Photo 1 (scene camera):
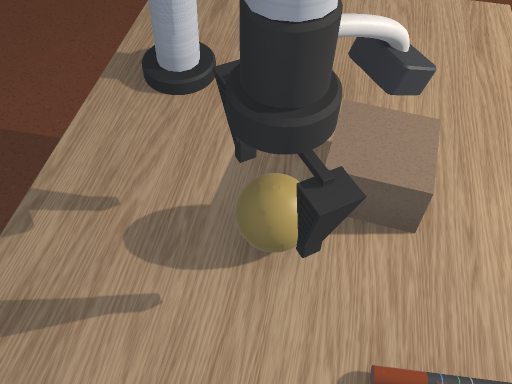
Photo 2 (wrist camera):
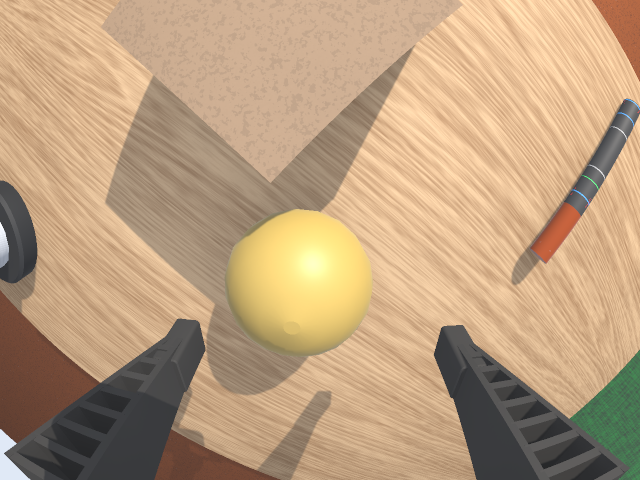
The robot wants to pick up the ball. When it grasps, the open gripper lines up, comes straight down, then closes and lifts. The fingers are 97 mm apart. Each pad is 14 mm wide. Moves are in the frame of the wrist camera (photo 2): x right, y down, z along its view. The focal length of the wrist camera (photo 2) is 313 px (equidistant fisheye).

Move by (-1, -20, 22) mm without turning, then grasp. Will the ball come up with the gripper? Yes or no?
Yes

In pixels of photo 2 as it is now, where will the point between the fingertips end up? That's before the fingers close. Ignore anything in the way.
(317, 285)

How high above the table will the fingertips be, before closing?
43 mm

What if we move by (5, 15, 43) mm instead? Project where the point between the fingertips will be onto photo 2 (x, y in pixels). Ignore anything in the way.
(328, 344)

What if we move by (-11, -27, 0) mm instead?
(291, 277)

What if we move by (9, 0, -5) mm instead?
(344, 347)

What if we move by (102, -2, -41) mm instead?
(598, 346)
